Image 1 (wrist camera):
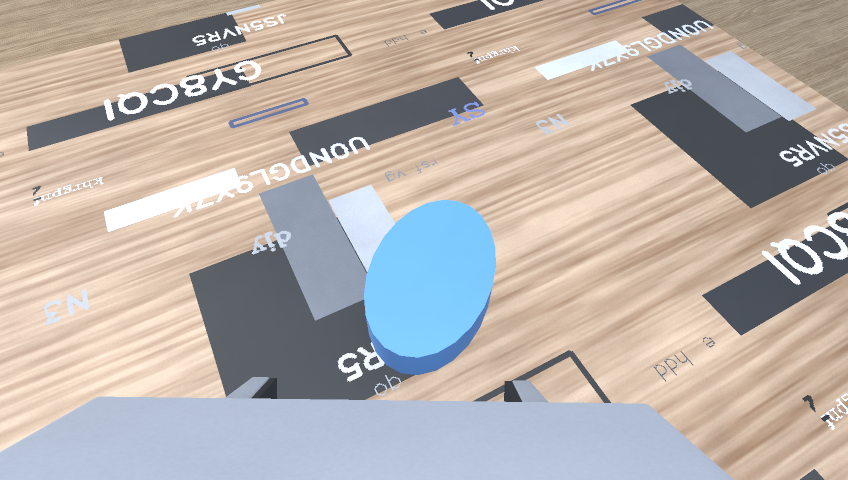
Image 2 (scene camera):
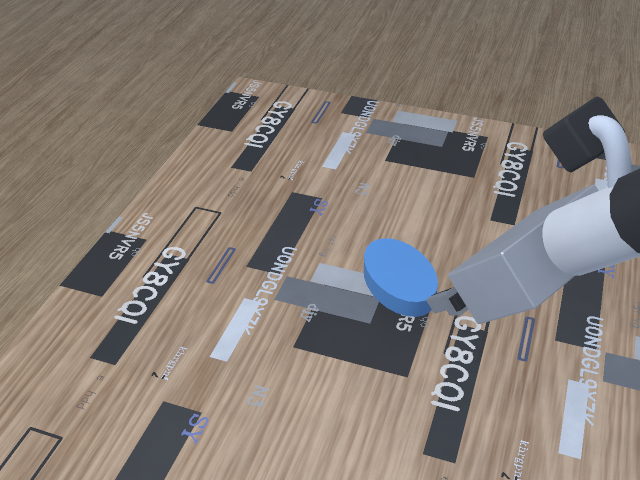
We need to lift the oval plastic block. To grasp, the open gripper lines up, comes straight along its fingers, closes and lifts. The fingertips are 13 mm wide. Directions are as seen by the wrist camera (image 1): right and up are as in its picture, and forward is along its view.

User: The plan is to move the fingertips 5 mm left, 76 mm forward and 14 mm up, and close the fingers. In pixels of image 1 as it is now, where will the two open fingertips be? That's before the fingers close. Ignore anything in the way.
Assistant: (314, 315) and (467, 317)

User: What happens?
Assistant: A finger hits the oval plastic block on the way in.
